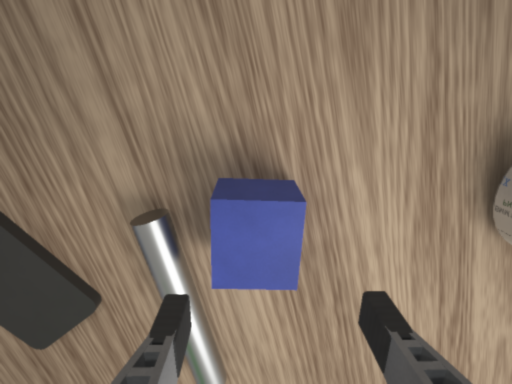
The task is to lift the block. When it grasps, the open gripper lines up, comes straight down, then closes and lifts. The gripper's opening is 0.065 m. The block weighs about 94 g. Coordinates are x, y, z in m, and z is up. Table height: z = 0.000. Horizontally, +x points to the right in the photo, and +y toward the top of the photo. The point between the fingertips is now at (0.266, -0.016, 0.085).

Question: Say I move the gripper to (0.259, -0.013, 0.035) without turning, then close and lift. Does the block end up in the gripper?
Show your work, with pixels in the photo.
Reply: Open fingertips: (196, 240) and (313, 239)
Their height above the table: 0.035 m
Way in: clear.
The fingers overlap it by 0.005 m from their tips.
Width at the pads: 0.049 m
Once gripped, the pads press on it head-on.
Weight: about 94 g
Center of mass: (255, 231), 0.002 m horizontally from the middle of where it's gripped
The pads can hold that.
Answer: Yes.

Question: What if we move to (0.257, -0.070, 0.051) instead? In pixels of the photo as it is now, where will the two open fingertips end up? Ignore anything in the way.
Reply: (193, 345) and (308, 343)

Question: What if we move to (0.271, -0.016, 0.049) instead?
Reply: (214, 258) and (342, 257)
